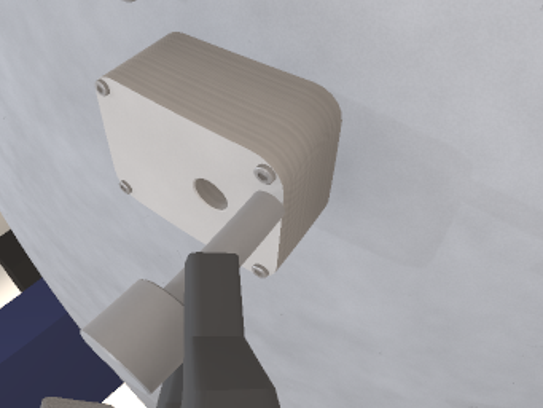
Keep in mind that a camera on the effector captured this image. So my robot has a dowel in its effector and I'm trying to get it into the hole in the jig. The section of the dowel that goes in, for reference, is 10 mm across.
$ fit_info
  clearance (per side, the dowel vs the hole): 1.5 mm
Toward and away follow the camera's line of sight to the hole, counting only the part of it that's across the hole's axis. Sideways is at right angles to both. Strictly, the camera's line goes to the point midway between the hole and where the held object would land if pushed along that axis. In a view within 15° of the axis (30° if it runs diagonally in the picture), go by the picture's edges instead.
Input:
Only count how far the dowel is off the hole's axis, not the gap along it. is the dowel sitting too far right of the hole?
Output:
yes

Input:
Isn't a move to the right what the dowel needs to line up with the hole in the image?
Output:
No

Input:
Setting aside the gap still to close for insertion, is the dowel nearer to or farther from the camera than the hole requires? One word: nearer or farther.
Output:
nearer

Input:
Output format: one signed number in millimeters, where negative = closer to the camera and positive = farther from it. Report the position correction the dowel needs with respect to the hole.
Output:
23.7

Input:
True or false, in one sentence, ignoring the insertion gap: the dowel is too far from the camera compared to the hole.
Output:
False, it is not too far from the camera.
